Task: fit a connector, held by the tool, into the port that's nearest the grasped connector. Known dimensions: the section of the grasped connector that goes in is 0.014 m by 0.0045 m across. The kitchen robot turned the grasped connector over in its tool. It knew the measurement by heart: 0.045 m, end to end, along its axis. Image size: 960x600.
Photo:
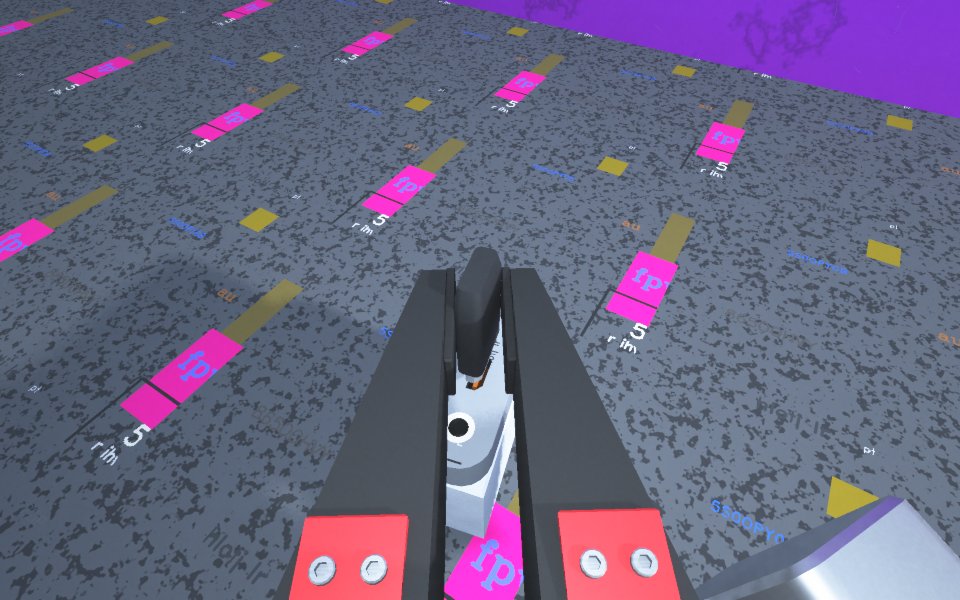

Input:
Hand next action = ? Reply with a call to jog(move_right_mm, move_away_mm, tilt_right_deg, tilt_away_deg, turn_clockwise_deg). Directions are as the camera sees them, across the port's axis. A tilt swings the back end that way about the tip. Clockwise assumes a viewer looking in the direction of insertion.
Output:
jog(0.1, 0.0, 0, 0, 0)
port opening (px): [479, 371]
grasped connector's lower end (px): [479, 365]
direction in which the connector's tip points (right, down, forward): [0.00, 0.66, 0.76]
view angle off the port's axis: 32°
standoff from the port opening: 3.6 mm
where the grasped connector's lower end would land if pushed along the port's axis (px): [479, 371]
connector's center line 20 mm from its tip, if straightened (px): [478, 327]
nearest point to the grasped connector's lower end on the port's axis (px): [479, 365]
